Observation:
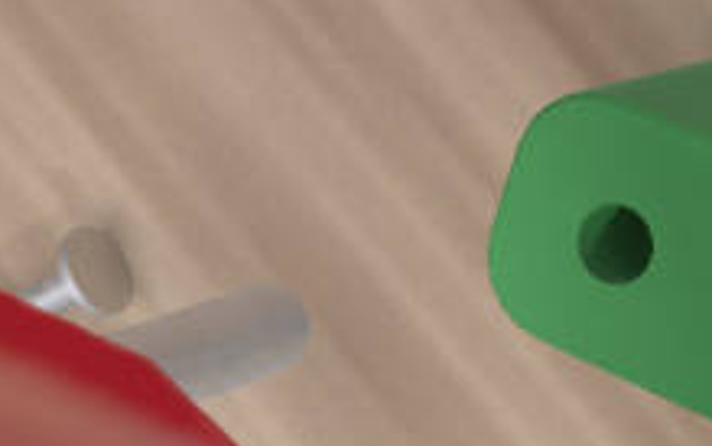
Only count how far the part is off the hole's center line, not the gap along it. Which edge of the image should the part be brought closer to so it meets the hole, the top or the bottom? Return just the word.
bottom

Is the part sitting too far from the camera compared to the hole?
Yes

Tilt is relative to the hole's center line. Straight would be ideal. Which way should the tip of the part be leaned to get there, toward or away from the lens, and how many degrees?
Away from the lens, 2.1°

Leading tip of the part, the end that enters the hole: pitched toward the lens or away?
Toward the lens
